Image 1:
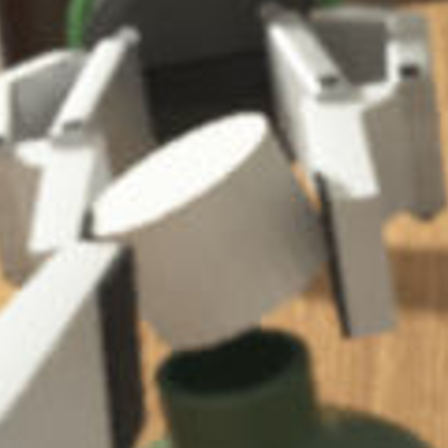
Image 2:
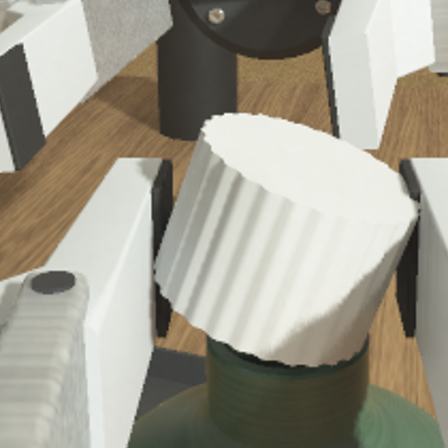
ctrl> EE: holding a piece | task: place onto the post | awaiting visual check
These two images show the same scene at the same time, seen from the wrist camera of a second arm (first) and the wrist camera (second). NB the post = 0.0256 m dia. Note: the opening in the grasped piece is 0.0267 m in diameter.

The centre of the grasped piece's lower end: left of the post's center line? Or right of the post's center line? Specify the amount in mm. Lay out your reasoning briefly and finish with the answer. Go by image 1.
Bottom at [243, 286], post at [231, 361]
Gap along the axis ≈ 9.5 mm
Pushed straight on, it lands at [253, 338]
Its miss has a component of 26.7 px right
Scale that way ≈ 6.19 px/mm
Offset = 26.7 / 6.19 = 4.3 mm
Final answer: right, 4.3 mm

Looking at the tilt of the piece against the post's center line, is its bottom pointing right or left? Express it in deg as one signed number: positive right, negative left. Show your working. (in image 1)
Bottom at [243, 286]
20 mm back along its center line: [181, 183]
If it were straight, that would be at [222, 169]
The difference has a component of 43.4 px left
At about 6.42 px/mm, that's 43.4 / 6.42 = 6.8 mm
Its back end leans asin(6.8 / 20) = 20° that way, so its bottom points right
Final answer: 20

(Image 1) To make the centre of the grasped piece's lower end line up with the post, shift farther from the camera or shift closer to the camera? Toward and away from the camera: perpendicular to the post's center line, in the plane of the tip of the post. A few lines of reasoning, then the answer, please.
Image 1: bottom at [243, 286], post at [231, 361]
Image 2: bottom at [260, 296], post at [287, 331]
Let g be the gap along the axis, d the offset away from image 1's camera, and s the offset to the right in image 1
s ≈ 4.3 mm
In image 1 it looks 11.4 mm out along the axis: 0.89 g + 0.45 d - 0.01 s = 11.4
In image 2 it looks 4.9 mm out along the axis: 0.87 g - 0.5 d - 0.03 s = 4.9
Solving: g = 9.5 mm, d = 6.6 mm
Final answer: closer

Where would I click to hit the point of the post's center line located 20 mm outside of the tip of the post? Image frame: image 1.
[208, 246]

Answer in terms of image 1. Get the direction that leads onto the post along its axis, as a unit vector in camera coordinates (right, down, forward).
[0.12, 0.93, 0.34]

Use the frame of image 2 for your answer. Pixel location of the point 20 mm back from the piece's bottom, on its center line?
[307, 176]

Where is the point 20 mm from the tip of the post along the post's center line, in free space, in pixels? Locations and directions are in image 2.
[287, 212]

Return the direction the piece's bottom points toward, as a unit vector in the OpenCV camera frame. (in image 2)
[-0.34, 0.90, 0.28]

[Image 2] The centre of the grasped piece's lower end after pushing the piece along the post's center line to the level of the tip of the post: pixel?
[261, 354]
